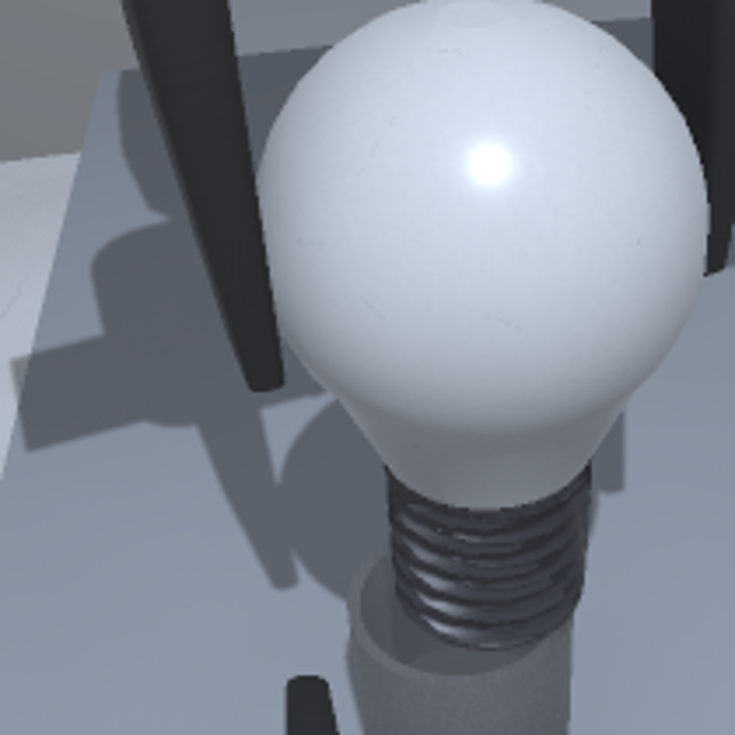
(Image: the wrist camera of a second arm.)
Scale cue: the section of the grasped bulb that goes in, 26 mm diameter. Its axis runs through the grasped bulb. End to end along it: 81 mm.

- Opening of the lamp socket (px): (460, 597)
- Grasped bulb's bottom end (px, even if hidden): (490, 583)
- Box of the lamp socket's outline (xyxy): [360, 527, 561, 675]
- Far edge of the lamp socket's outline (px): (457, 527)
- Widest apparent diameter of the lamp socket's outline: 201 px
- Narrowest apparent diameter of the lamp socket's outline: 147 px
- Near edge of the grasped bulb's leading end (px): (493, 649)
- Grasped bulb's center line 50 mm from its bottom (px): (482, 269)
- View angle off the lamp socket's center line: 43°
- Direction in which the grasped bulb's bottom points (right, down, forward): [0.11, 0.77, 0.63]
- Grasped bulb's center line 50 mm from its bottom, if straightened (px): (477, 270)
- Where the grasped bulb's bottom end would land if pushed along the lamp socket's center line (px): (490, 598)

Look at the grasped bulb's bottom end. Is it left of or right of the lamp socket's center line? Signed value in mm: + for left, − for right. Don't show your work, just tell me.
-4.1

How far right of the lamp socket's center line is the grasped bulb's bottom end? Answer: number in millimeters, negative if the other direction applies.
+4.1

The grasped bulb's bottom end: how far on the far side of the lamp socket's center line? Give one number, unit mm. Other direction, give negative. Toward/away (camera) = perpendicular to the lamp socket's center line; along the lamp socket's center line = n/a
-0.4
